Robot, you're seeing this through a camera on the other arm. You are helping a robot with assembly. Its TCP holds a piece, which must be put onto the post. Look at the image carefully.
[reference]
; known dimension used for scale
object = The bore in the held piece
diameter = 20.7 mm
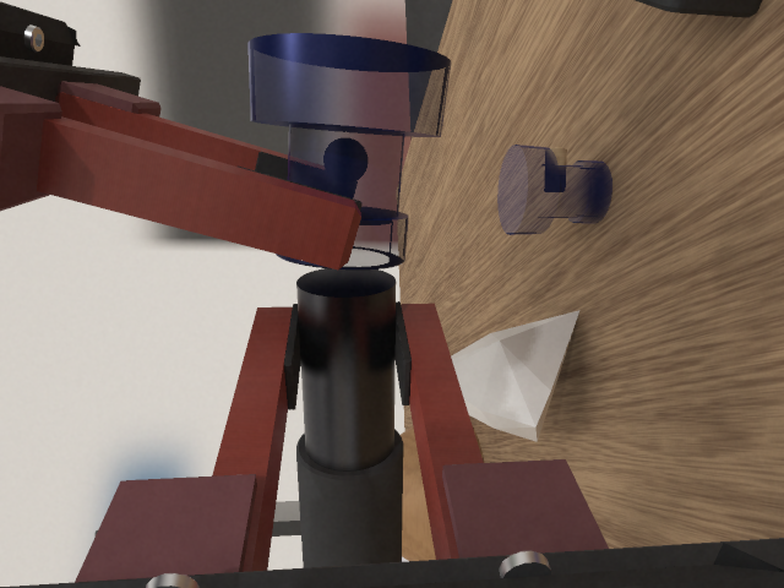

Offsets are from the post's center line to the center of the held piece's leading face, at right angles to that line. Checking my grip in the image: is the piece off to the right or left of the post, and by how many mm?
Left, 1.1 mm

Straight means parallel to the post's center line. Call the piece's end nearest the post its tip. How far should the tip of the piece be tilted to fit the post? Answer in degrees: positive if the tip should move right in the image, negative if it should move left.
+4°

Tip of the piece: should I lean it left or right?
Right.

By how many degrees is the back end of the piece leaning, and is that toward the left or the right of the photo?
4°, toward the right.

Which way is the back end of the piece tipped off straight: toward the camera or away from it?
The back end is tipped away from the camera.

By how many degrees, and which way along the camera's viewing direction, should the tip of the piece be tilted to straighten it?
5° away from the camera

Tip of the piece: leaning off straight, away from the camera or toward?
Toward

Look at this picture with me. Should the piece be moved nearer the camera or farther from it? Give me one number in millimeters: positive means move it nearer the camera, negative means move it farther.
+3.0 mm

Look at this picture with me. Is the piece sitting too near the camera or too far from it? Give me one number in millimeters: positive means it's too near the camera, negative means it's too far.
-3.0 mm
